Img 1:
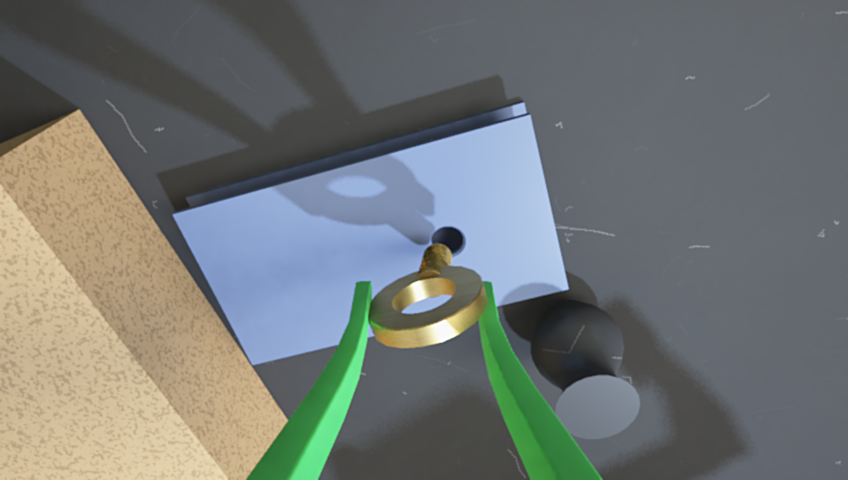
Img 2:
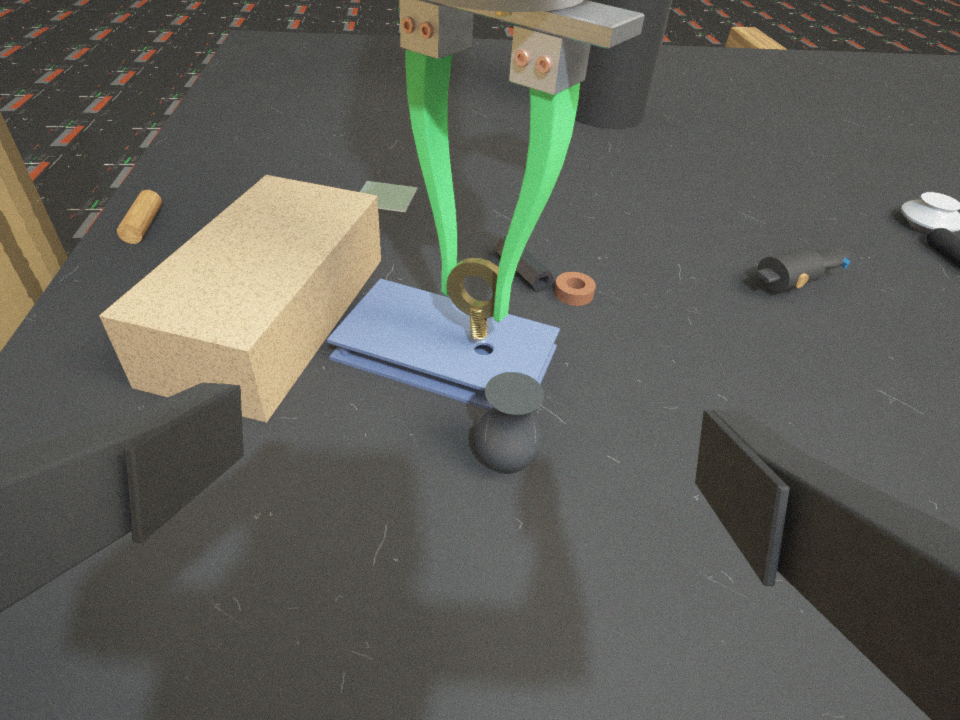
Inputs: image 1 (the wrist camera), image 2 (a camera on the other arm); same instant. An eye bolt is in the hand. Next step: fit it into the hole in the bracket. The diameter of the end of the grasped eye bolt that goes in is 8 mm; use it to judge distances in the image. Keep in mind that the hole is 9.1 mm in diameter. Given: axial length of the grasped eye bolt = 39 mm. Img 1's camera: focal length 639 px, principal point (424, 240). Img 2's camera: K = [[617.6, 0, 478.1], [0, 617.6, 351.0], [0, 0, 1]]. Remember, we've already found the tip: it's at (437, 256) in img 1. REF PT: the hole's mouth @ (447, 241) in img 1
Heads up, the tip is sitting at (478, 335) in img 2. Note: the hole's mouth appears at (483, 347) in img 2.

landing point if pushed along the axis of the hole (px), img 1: (437, 244)

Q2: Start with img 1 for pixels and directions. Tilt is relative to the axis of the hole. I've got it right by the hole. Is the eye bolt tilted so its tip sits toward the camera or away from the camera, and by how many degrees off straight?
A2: Tip away from the camera, 3°

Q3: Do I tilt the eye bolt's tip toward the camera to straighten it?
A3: Yes.

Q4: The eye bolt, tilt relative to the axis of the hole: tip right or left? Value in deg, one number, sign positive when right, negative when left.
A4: 7

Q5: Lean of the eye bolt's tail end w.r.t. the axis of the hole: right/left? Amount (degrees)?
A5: 7° left
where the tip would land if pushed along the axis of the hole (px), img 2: (477, 346)
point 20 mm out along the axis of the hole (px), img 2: (486, 314)
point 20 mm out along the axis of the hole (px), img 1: (450, 279)
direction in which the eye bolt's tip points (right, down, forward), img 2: [0.01, 0.81, 0.58]
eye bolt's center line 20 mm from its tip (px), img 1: (429, 293)
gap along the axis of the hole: 7 mm
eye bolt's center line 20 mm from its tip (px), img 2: (478, 298)

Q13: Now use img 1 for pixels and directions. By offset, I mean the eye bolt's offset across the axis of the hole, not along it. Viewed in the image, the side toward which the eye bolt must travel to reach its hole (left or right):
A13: Right

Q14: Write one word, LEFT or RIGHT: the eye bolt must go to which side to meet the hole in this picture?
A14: RIGHT
